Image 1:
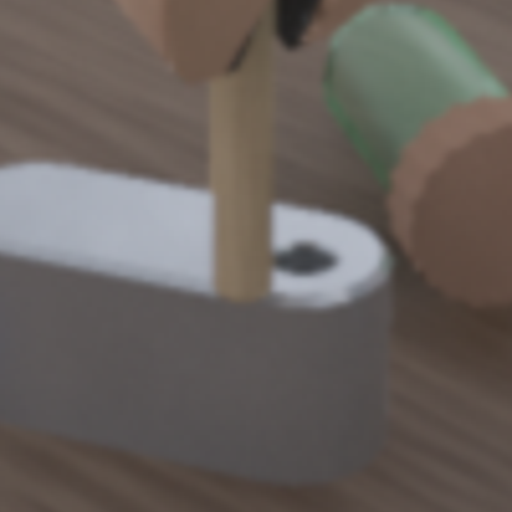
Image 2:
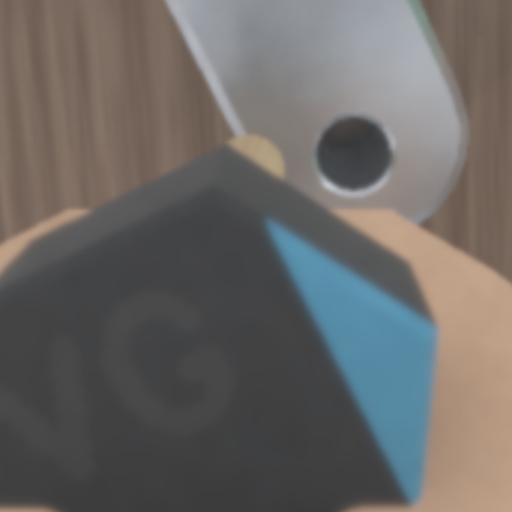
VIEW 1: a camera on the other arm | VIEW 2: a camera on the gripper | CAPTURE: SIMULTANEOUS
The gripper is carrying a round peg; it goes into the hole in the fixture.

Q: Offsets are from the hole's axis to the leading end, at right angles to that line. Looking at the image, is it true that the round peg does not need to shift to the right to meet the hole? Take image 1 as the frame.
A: No

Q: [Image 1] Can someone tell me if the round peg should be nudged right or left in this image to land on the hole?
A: It should be nudged right.

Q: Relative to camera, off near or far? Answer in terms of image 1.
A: Near

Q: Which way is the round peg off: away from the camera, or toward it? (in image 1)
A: toward

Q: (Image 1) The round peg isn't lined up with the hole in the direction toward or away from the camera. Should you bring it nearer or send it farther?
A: Farther
